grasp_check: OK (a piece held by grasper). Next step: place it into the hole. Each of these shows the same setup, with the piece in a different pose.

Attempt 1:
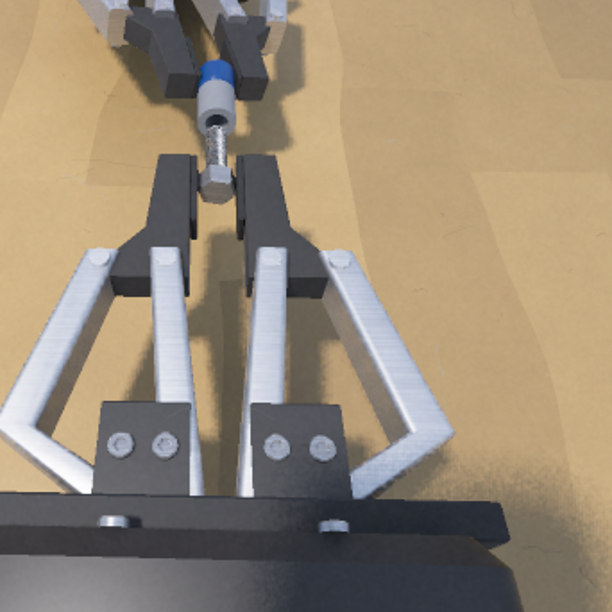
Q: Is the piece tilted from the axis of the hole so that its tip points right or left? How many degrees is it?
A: 0 deg
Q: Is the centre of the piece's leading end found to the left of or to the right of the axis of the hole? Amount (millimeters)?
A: 0 mm
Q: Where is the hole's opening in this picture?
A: (216,123)

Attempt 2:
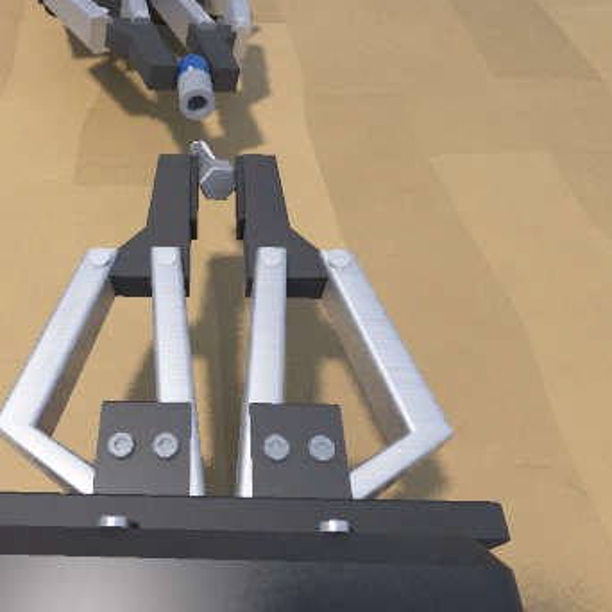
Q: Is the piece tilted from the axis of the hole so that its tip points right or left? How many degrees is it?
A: Left, 10 deg
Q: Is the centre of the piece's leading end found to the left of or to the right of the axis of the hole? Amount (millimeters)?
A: Left, 1 mm
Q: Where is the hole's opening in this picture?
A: (197,105)

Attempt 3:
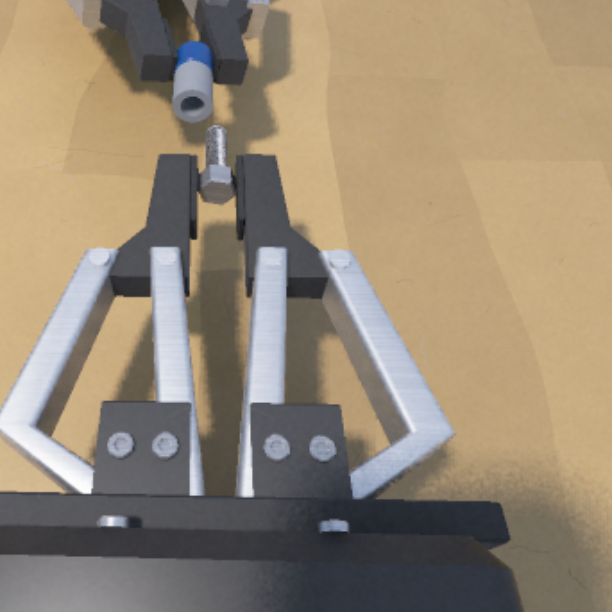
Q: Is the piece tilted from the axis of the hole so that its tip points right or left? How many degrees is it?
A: 0 deg
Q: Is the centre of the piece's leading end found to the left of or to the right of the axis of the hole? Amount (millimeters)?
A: Right, 7 mm
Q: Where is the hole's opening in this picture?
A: (192,106)

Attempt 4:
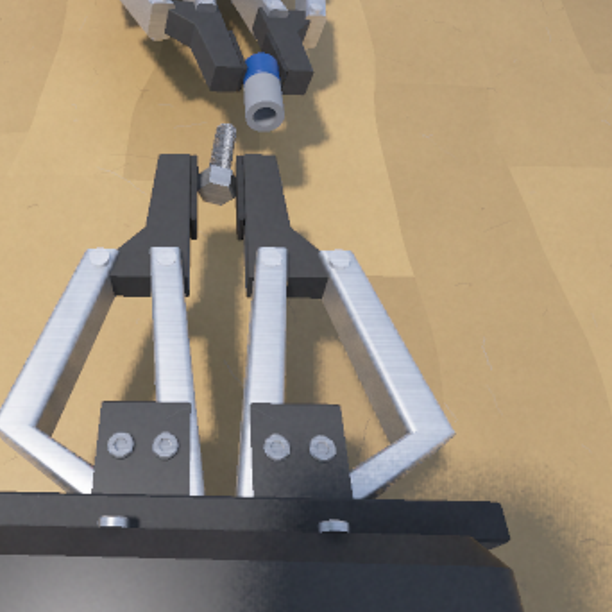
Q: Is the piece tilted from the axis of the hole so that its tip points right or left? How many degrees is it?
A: Right, 8 deg
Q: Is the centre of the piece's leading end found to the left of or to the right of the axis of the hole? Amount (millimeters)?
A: Left, 11 mm
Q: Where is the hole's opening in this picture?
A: (265,116)

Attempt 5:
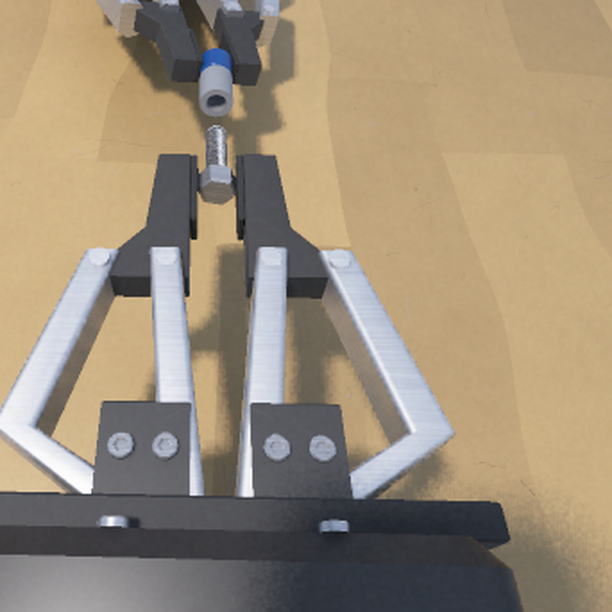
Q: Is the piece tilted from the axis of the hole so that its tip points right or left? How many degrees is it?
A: 0 deg
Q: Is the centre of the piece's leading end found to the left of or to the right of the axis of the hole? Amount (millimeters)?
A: 0 mm
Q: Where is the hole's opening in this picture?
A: (216,103)

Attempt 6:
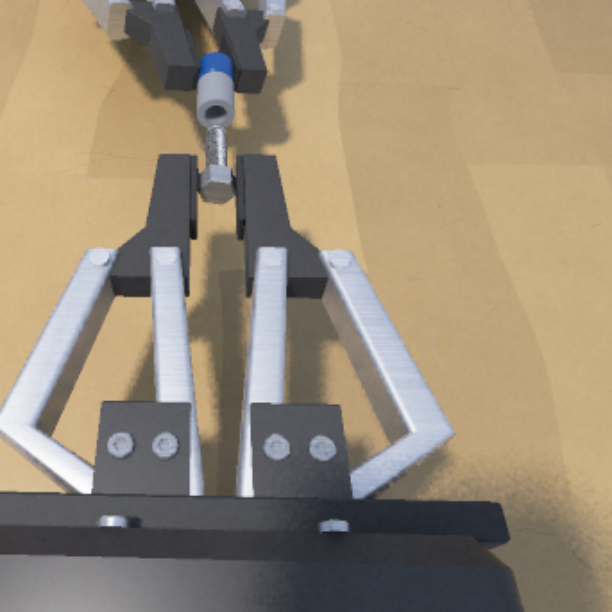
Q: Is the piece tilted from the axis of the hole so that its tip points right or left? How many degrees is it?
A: 0 deg
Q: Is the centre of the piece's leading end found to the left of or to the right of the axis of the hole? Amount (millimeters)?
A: 0 mm
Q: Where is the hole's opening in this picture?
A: (215,114)

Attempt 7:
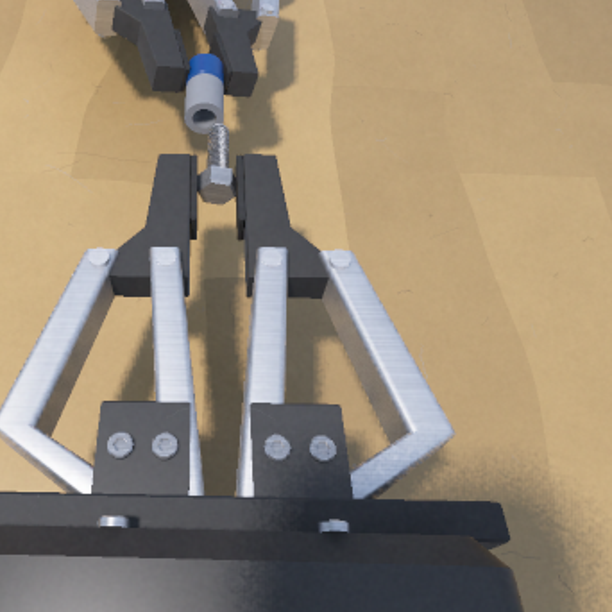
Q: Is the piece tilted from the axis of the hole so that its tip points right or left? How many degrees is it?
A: Right, 1 deg
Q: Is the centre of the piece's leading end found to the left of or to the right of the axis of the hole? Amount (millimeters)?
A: Right, 4 mm
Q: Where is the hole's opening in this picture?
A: (204,118)

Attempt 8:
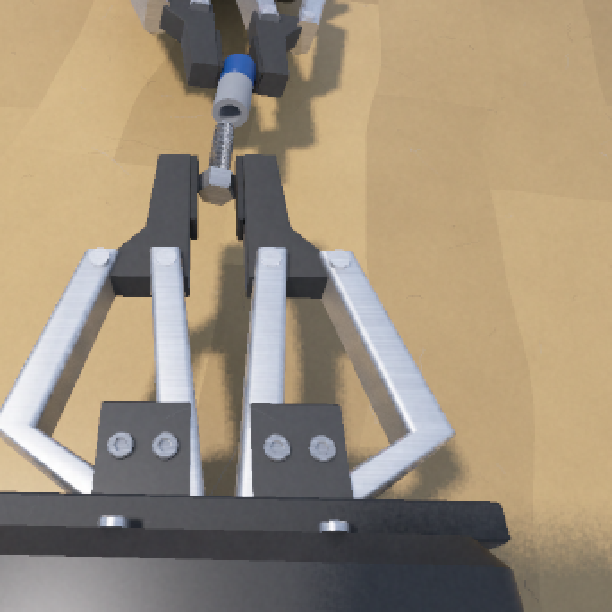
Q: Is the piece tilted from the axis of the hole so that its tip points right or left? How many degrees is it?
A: Left, 3 deg
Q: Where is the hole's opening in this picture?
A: (229,113)
